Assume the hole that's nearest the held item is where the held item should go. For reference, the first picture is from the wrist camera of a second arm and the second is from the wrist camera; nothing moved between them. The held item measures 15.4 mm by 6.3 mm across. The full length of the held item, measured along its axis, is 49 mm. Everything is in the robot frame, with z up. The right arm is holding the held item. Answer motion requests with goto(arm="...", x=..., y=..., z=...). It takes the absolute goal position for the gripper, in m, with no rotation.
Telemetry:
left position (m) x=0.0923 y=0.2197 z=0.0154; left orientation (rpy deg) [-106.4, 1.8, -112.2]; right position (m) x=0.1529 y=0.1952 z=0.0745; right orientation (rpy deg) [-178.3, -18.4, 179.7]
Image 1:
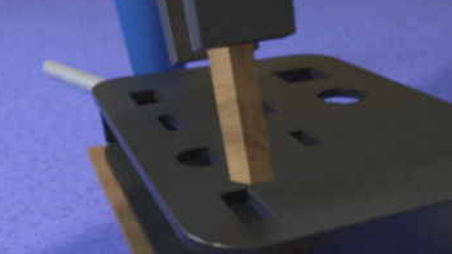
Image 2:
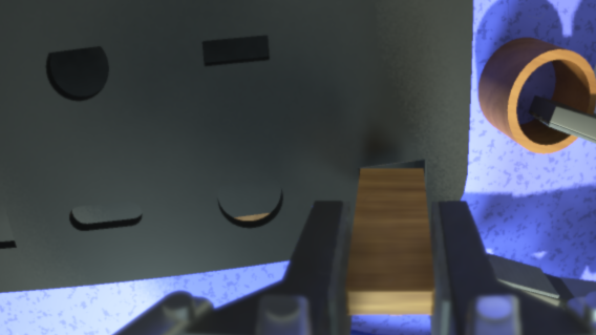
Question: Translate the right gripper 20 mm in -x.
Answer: goto(arm="right", x=0.1329, y=0.1952, z=0.0745)
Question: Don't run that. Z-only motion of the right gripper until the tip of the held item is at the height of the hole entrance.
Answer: goto(arm="right", x=0.1529, y=0.1952, z=0.0693)
